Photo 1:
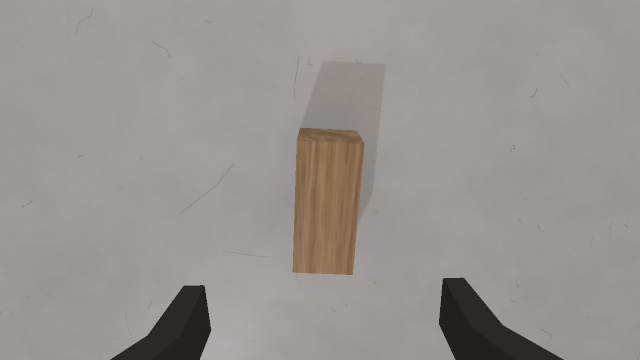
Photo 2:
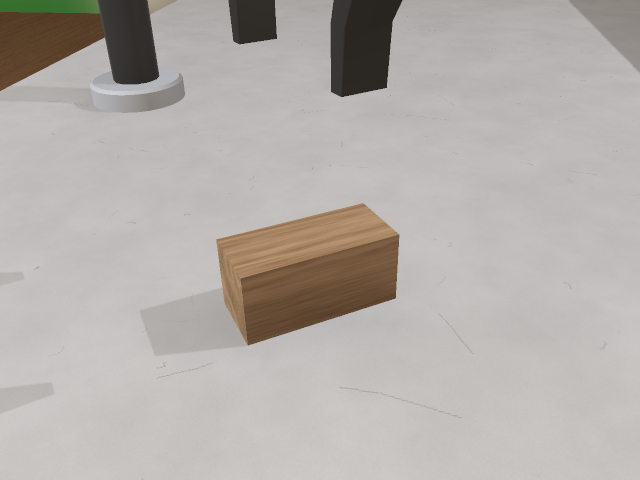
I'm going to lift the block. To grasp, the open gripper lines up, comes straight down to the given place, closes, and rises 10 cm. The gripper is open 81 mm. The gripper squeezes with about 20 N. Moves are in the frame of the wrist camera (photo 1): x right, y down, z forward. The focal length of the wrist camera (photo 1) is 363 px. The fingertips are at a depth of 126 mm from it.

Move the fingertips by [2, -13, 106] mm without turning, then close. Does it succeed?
Yes

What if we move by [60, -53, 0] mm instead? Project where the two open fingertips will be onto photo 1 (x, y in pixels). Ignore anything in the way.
[380, 156] and [612, 150]

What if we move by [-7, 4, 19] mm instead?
[204, 302] and [406, 296]

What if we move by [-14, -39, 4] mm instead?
[172, 197] and [396, 190]

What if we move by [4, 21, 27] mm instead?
[238, 336] and [429, 330]
